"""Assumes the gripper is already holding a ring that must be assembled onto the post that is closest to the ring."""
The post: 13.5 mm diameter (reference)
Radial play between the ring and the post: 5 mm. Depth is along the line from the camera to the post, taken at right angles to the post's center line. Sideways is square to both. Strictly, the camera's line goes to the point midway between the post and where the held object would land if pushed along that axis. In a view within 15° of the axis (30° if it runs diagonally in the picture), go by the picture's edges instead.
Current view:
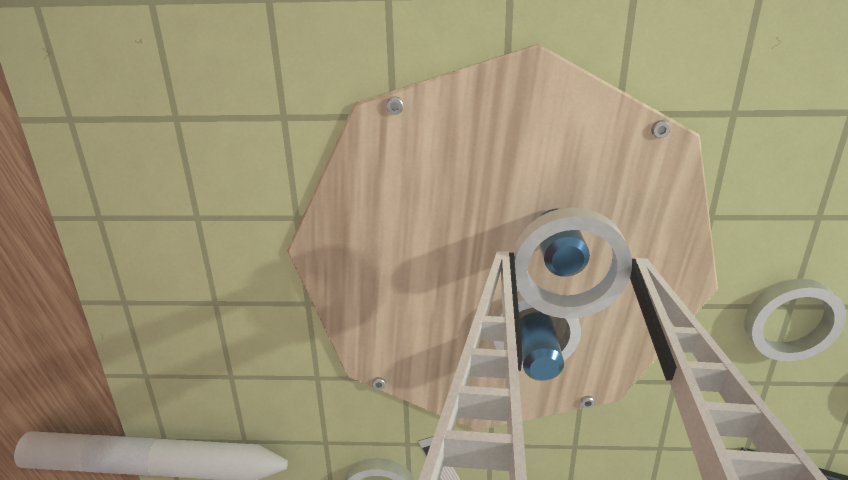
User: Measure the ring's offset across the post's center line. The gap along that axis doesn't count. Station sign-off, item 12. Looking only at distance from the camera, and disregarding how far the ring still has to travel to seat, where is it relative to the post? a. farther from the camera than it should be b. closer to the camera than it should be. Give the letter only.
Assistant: b
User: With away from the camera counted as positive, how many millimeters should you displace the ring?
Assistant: 5.8 mm
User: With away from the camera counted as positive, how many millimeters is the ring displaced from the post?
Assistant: -5.8 mm
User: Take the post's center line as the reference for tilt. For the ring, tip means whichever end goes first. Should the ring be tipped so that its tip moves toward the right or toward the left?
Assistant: Its tip should move toward the left.
